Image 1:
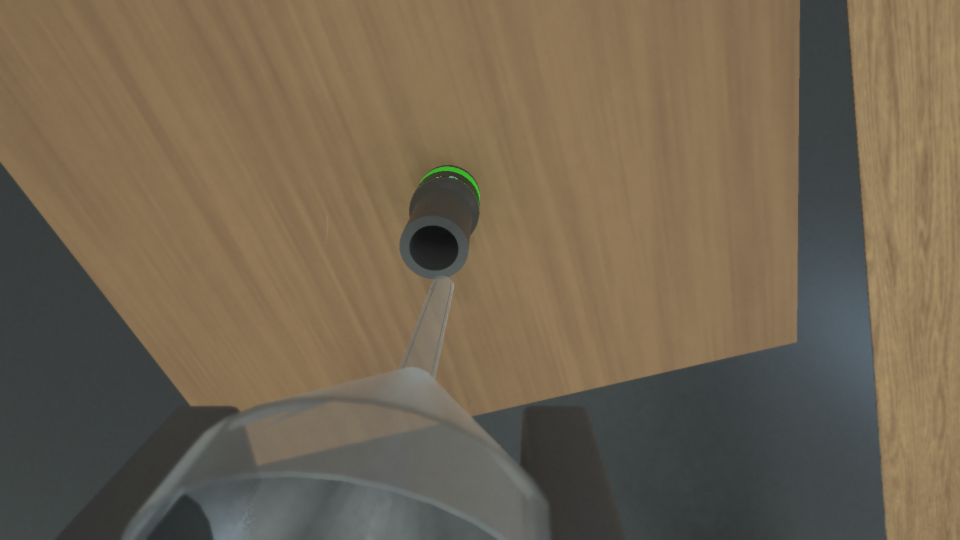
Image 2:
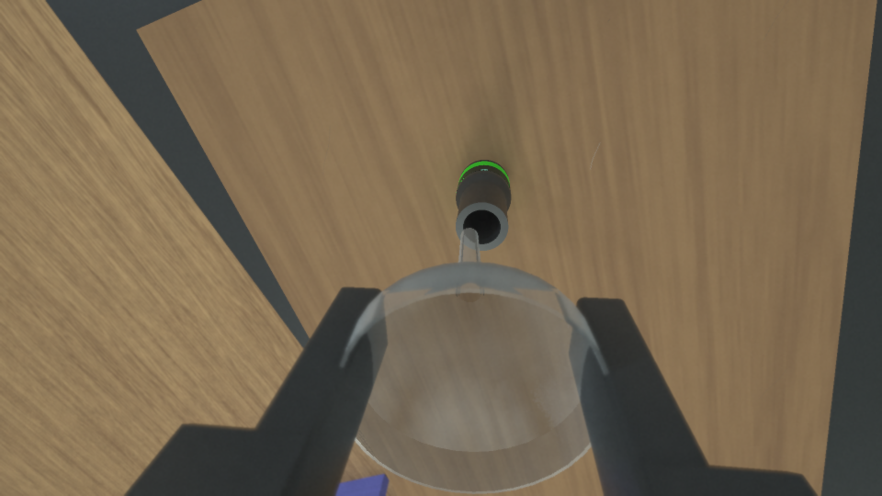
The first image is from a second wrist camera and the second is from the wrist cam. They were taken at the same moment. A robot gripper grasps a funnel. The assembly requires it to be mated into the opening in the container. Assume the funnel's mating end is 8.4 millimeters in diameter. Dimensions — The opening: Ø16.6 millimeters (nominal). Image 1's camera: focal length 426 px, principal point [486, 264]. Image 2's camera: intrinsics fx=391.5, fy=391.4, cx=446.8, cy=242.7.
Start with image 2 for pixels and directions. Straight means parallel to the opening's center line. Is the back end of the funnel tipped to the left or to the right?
right
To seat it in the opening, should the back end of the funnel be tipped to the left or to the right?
left
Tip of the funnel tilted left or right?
Left
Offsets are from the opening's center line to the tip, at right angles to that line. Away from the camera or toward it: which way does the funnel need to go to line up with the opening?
away
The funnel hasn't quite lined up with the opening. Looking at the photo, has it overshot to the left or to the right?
It has overshot to the left.
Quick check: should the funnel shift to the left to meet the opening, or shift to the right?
It should shift to the right.
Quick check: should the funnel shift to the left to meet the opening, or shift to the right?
It should shift to the right.
